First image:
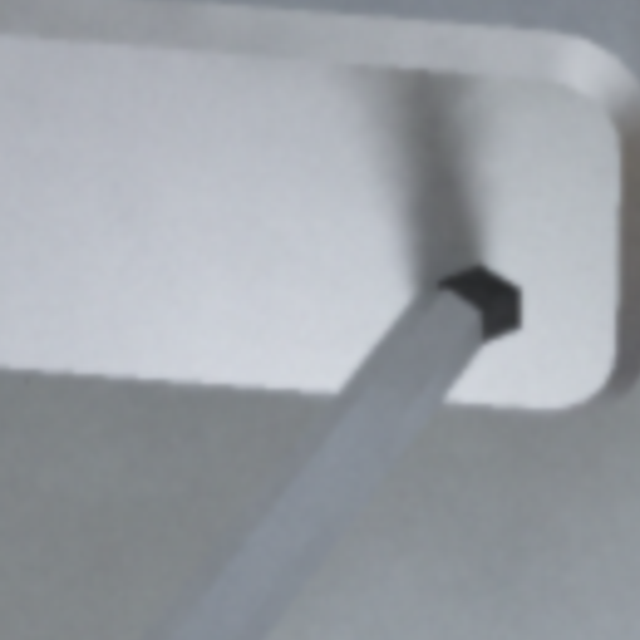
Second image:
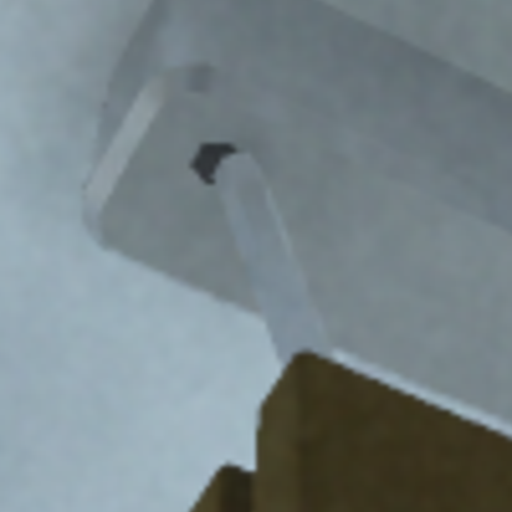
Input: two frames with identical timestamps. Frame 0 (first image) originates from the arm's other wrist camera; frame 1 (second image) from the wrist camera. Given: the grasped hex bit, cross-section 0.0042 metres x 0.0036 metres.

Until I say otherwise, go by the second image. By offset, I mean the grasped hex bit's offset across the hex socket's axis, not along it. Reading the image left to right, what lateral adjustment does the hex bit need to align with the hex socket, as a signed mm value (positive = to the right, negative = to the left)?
-1.6 mm

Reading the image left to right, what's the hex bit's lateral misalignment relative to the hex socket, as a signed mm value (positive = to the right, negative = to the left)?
+1.6 mm

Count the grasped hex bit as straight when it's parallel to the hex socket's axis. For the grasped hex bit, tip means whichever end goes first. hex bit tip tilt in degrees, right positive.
-16

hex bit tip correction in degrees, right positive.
16

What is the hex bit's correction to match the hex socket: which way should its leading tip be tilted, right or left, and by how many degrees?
Right, 16 degrees
